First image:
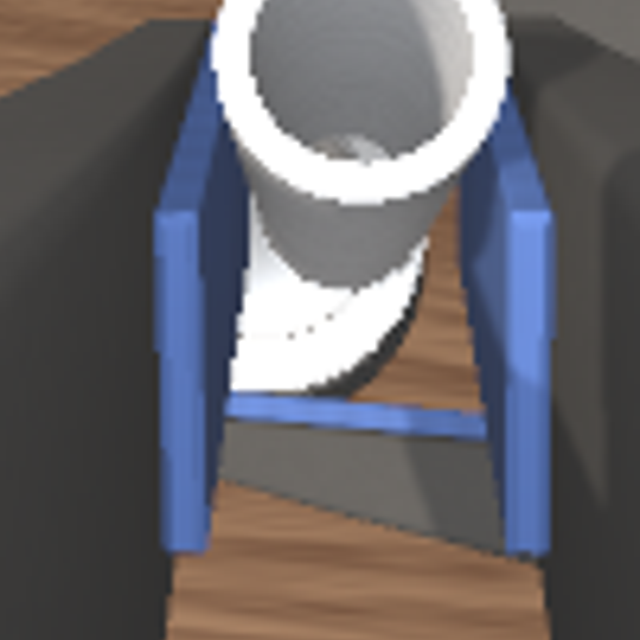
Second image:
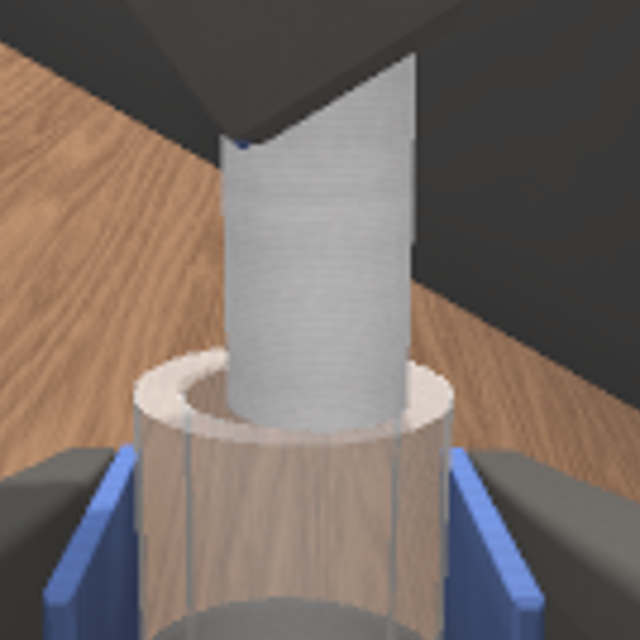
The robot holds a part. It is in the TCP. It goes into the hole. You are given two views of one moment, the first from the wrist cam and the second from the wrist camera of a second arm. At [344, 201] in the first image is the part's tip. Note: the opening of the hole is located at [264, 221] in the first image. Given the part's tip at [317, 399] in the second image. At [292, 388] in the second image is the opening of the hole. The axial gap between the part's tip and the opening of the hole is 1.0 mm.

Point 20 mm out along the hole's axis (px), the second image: [294, 112]
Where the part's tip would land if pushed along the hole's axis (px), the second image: [316, 414]
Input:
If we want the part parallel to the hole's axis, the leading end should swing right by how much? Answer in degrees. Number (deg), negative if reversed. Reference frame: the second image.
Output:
-1
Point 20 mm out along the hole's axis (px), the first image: [252, 178]
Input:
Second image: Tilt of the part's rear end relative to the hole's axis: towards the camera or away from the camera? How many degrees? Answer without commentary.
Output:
0 deg
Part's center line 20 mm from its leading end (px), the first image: [348, 159]
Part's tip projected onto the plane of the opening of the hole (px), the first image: [343, 203]
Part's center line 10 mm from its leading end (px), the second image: [317, 256]
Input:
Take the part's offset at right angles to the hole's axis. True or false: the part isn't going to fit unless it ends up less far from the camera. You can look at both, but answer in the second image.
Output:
False
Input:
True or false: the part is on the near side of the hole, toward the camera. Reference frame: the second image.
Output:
True
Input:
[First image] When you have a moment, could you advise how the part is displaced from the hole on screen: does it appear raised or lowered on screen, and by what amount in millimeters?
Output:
Raised, 1 mm
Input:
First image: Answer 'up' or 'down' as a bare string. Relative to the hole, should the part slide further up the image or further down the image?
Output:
down
